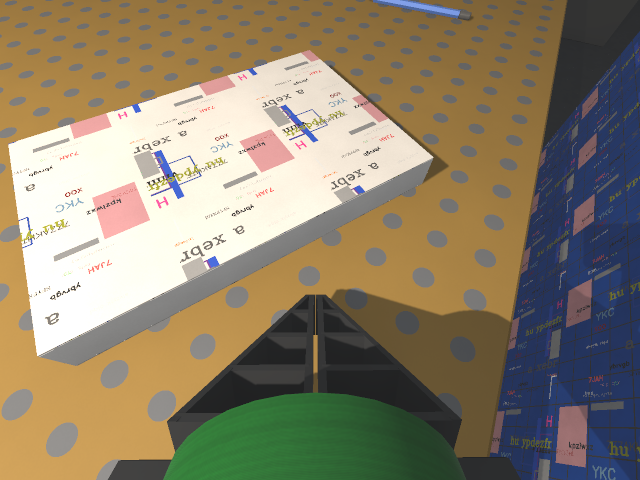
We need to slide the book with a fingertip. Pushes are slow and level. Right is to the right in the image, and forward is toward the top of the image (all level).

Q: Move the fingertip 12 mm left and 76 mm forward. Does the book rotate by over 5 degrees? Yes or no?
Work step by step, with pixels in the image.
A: The push goes from (315, 304) to (296, 183).
In the image, it goes mostly up.
The center of mass is at (225, 164). Projected to the push's height, it's at (223, 160).
The push's line passes right of the center of mass.
Pushing up, right of the center of mass, turns it counterclockwise.
Answer: Yes

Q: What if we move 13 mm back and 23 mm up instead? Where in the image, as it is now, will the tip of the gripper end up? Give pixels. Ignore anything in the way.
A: (315, 315)
